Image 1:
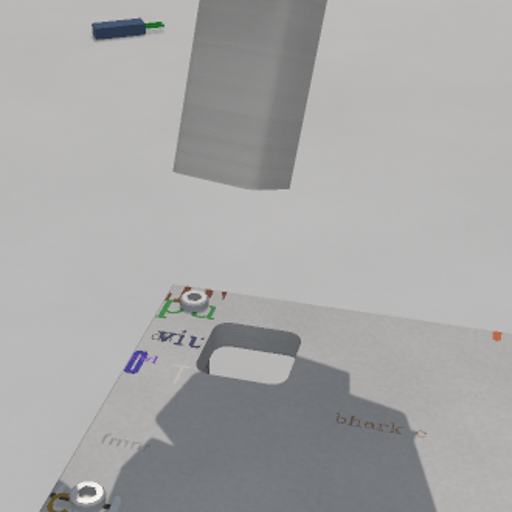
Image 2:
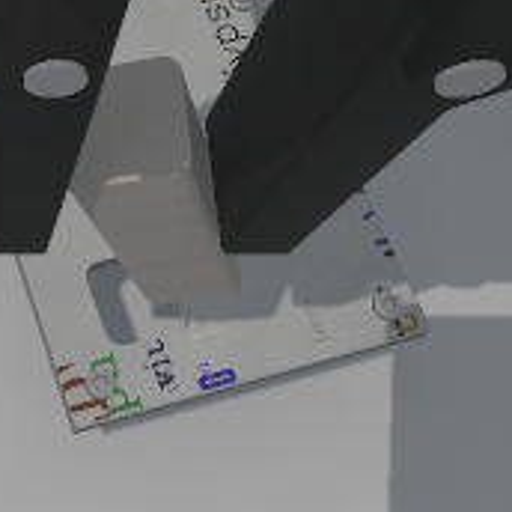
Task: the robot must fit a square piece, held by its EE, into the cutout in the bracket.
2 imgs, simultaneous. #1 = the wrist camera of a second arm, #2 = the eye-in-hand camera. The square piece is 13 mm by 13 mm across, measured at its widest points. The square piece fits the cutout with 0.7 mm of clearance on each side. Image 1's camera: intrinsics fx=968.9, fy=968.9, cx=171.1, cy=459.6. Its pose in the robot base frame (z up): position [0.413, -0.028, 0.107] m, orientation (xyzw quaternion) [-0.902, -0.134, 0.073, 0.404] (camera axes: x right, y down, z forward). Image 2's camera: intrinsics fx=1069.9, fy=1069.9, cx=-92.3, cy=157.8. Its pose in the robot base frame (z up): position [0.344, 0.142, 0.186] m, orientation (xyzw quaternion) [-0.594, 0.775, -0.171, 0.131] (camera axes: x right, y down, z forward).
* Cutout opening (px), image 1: (249, 352)
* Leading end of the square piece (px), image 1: (232, 180)
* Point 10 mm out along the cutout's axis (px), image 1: (251, 296)
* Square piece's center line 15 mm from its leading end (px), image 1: (252, 62)
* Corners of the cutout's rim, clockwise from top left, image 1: (216, 320), (304, 333), (284, 386), (191, 371)
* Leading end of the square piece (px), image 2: (187, 254)
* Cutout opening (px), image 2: (137, 295)
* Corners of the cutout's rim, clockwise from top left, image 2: (81, 265), (163, 244), (195, 326), (111, 349)
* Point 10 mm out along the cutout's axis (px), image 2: (150, 275)
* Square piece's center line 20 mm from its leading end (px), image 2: (163, 206)
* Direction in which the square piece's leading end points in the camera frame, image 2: [0.37, 0.37, 0.85]
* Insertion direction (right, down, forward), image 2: [0.00, 0.42, 0.91]
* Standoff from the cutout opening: 28.0 mm
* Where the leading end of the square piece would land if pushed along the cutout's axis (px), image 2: (146, 314)
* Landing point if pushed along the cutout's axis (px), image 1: (228, 349)
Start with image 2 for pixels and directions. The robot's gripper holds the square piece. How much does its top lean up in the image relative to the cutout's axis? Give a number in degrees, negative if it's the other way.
-1
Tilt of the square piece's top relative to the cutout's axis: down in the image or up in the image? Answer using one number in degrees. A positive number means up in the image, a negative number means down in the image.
-1
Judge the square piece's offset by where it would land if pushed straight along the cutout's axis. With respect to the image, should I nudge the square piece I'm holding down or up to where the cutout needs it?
up
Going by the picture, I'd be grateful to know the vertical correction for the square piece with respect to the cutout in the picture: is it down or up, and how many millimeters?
Up, 3.1 mm
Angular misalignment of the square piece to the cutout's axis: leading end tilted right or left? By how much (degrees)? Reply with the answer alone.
22 degrees right
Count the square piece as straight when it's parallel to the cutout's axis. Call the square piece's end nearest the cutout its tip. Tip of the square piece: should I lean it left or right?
Left.
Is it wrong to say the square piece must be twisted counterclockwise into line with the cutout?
No
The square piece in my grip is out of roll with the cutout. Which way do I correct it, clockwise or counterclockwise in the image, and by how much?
Counterclockwise, by 15°.
